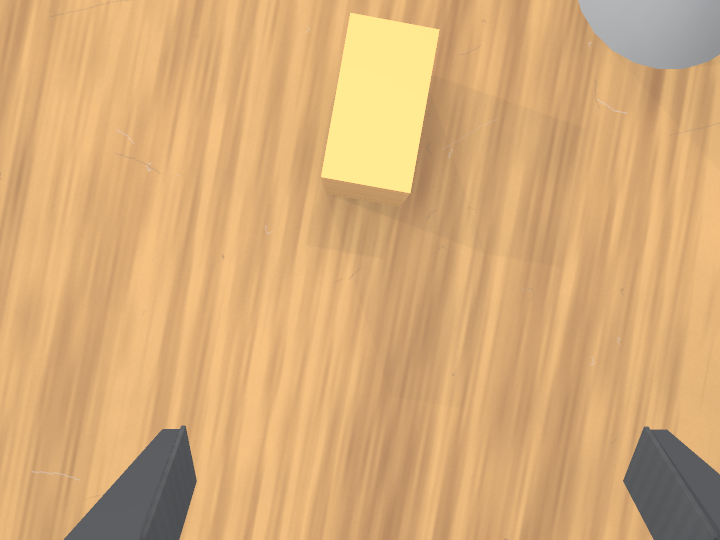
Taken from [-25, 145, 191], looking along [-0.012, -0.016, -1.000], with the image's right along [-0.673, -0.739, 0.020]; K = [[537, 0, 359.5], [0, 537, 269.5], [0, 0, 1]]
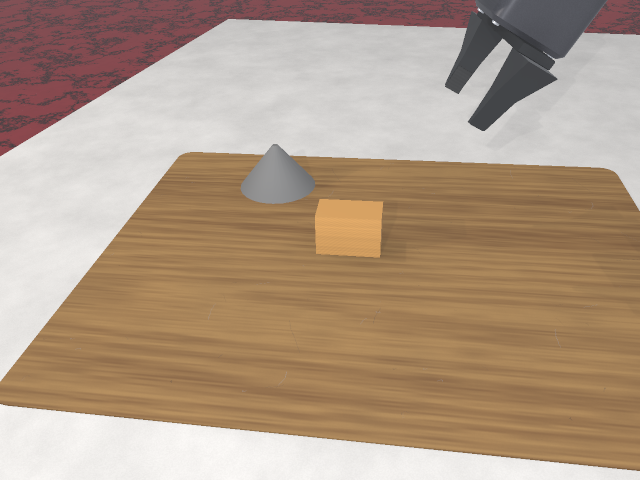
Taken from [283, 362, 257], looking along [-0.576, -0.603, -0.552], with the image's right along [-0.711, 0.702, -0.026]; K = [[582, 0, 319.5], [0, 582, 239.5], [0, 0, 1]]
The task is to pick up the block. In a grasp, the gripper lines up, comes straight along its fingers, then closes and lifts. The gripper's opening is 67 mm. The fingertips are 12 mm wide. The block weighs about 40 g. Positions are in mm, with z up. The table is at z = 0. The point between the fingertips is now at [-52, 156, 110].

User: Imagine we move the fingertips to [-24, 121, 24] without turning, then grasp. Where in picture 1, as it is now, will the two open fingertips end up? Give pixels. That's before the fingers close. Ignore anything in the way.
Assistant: [295, 218] and [508, 220]

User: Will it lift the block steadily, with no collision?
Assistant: No.
